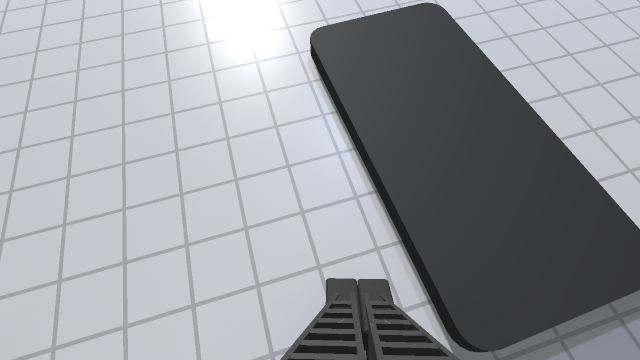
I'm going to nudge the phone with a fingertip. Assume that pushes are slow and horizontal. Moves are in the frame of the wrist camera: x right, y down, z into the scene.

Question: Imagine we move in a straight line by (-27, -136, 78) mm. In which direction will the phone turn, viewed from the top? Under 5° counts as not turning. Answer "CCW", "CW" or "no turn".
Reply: no turn

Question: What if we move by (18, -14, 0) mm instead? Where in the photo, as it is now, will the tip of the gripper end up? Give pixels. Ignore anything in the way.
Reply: (412, 245)
